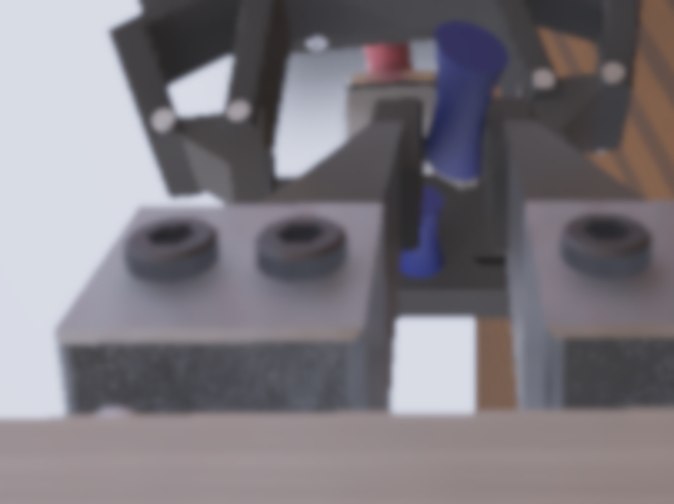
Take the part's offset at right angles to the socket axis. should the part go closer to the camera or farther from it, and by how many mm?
farther from the camera, 7 mm
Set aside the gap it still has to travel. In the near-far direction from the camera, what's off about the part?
It's too near the camera.
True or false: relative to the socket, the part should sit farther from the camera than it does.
True
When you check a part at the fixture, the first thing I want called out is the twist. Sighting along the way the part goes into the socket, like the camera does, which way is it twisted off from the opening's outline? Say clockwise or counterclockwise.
clockwise
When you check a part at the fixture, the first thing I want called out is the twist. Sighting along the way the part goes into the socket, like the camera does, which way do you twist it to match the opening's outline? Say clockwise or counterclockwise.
counterclockwise
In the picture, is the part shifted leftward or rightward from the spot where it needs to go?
It's shifted leftward.
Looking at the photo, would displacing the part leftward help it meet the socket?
No
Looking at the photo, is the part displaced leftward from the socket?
Yes
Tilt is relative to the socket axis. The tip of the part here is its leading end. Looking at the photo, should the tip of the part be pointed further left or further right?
It should be pointed further right.
